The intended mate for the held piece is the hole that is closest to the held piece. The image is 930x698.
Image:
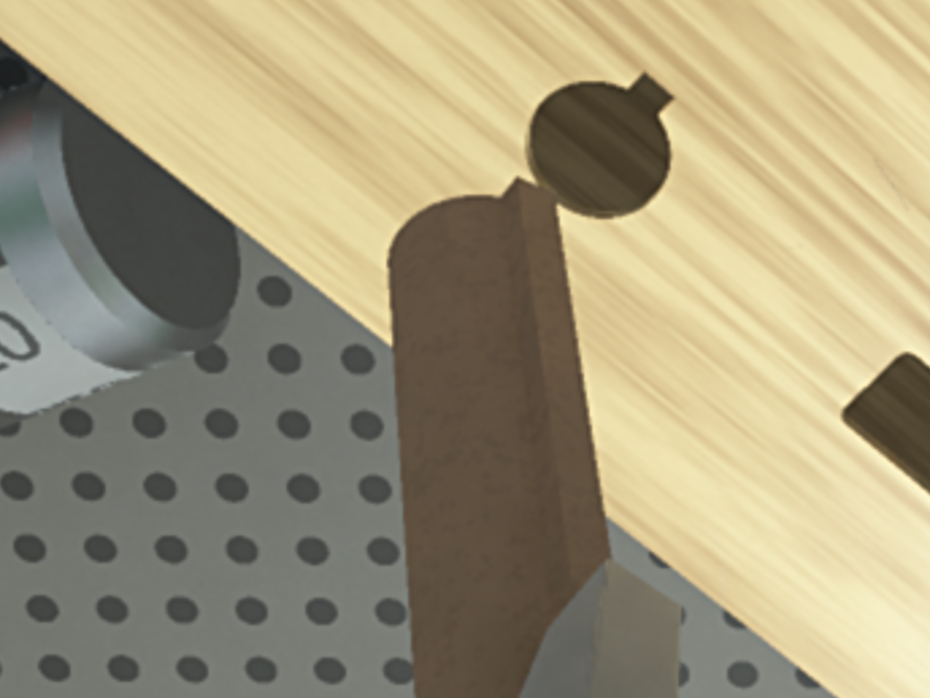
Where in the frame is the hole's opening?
(598, 150)
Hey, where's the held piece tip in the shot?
(474, 253)
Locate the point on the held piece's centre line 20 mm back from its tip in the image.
(496, 455)
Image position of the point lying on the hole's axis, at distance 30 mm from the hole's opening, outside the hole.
(510, 296)
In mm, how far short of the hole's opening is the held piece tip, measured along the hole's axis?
25.3 mm
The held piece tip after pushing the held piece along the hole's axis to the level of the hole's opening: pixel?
(553, 135)
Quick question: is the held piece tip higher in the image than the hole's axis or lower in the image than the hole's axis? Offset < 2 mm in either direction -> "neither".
neither
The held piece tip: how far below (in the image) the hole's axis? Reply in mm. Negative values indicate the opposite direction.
-1.3
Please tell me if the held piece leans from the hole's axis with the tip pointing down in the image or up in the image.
Up
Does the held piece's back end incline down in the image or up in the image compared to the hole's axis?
Down
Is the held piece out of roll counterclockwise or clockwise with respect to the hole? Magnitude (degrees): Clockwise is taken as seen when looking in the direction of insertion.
5 degrees counterclockwise
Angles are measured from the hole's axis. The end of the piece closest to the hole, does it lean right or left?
It leans left.
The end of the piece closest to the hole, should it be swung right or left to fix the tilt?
It should be swung right.
